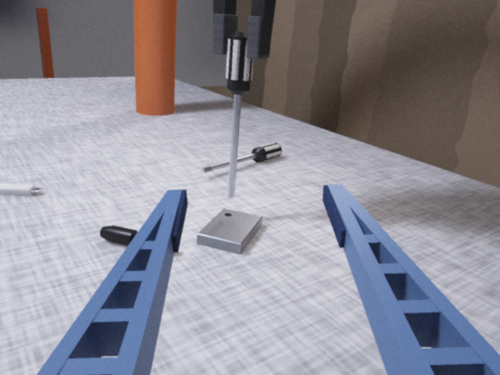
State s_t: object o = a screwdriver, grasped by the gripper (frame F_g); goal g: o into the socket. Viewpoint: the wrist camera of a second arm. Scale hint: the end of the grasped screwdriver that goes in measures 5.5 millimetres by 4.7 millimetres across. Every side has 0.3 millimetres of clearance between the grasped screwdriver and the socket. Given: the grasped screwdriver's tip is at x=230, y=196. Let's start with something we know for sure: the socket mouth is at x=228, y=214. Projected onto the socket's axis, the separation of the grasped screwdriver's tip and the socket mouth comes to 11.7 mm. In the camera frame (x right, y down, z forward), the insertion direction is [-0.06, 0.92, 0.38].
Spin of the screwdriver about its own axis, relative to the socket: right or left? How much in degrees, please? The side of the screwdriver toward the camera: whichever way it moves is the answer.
Hard to tell from this view: somewhere between 20 degrees left and 45 degrees right. I'd look again from closer, or from another side.
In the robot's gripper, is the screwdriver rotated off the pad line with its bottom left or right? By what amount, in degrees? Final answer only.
0 degrees
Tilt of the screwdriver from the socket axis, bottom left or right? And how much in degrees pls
0 degrees
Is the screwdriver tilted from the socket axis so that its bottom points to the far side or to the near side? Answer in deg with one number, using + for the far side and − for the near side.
-1
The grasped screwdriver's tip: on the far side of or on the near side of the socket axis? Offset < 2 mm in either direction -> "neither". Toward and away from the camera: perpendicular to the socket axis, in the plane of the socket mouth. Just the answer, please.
far side
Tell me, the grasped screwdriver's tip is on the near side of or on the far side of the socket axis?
far side
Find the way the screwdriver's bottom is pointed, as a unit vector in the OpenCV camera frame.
[-0.07, 0.93, 0.37]
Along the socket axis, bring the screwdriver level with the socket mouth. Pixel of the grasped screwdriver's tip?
x=230, y=210
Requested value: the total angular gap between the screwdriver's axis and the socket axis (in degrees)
1 degree
